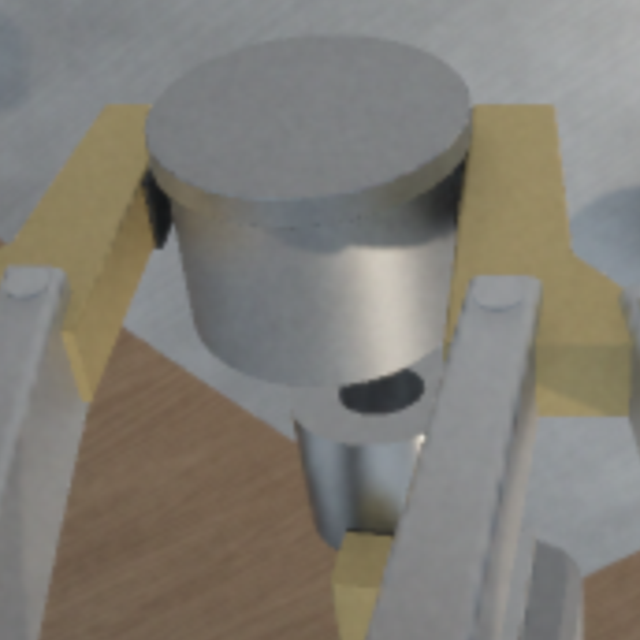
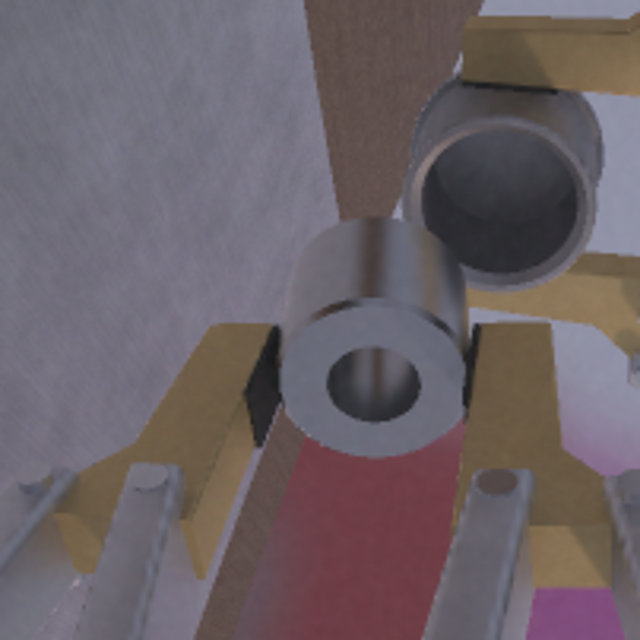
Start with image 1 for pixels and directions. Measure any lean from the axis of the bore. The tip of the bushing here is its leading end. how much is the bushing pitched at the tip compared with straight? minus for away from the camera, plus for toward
-8.0°
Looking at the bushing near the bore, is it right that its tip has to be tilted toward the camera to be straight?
Yes
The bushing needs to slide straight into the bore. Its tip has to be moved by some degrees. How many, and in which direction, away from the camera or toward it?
8.0 degrees, toward the camera.
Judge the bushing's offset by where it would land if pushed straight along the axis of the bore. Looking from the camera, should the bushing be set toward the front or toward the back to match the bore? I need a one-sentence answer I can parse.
It should be set toward the front.
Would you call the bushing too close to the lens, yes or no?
No
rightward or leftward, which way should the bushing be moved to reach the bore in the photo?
leftward
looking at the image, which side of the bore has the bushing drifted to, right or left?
right
